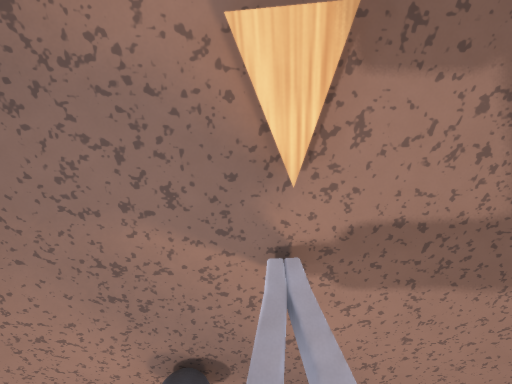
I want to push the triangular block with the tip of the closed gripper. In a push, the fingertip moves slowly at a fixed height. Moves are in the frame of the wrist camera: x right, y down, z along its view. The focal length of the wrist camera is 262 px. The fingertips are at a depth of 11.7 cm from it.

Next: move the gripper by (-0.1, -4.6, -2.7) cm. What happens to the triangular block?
It slides along with almost no turn.

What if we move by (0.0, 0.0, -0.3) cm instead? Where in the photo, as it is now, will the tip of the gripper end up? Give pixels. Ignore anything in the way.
(284, 272)

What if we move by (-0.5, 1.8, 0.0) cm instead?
(271, 311)

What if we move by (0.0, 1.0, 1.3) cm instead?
(280, 282)
